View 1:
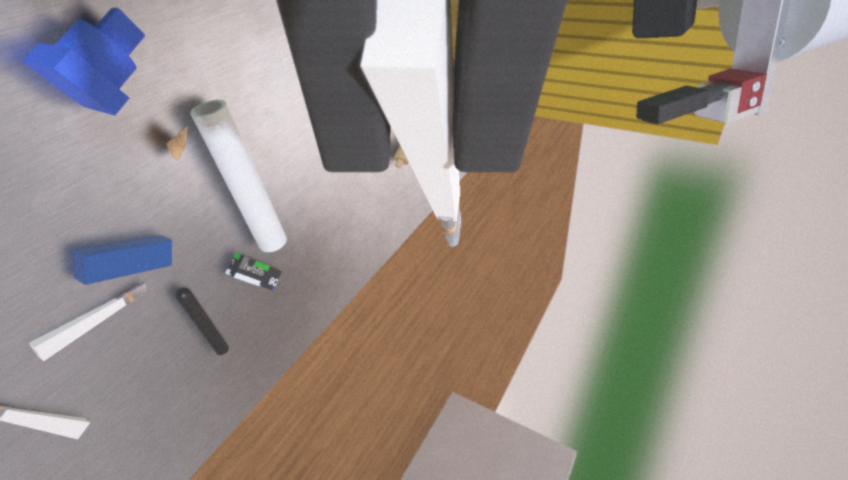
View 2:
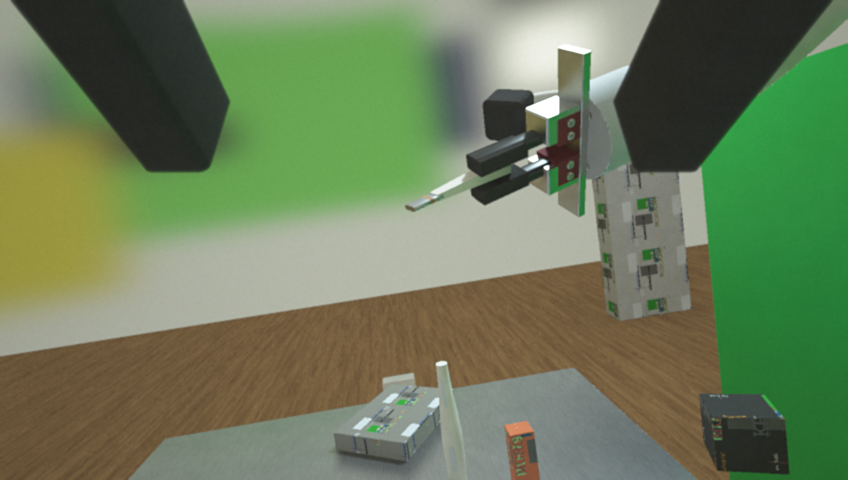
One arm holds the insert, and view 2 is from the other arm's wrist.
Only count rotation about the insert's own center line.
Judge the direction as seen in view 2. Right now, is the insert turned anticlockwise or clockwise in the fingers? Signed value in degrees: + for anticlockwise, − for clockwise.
7.8

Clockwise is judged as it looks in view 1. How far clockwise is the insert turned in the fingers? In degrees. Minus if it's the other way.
7.8

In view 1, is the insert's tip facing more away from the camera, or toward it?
Away

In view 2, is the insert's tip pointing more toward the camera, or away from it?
Toward
